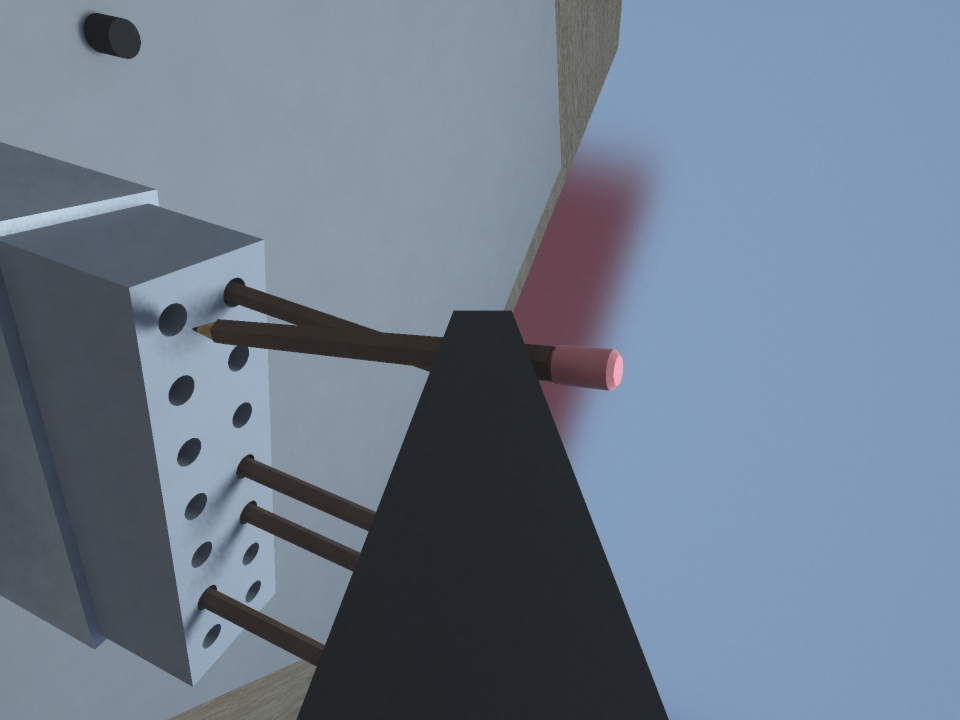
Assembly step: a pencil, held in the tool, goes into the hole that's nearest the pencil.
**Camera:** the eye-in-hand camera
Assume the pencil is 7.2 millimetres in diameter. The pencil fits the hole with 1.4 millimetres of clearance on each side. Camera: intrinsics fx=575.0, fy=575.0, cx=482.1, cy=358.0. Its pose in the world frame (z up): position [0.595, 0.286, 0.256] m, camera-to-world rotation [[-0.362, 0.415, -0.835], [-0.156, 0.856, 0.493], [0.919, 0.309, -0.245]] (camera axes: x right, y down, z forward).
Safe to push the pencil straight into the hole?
Not yet. Tilt the pencil's tail end 9° toward the bottom of the picture and 18° away from the viewer, pivoting on its leading end. Move the pencil 1 mm away from the viewer. Then guide it straight in.

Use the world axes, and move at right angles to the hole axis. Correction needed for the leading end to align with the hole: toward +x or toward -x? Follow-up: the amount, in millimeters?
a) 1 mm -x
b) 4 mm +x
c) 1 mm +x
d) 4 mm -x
a

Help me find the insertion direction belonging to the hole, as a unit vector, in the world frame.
[0.00, 0.00, -1.00]

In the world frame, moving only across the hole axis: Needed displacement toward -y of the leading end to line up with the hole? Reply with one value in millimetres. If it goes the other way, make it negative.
-1

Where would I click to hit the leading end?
(193, 329)

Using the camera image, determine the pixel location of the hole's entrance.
(173, 319)

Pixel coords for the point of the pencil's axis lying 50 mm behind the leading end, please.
(322, 341)

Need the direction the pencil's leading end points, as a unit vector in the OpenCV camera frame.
[-0.86, -0.09, 0.50]

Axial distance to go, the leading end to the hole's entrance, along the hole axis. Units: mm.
9 mm

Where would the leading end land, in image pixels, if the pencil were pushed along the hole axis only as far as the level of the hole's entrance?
(169, 319)
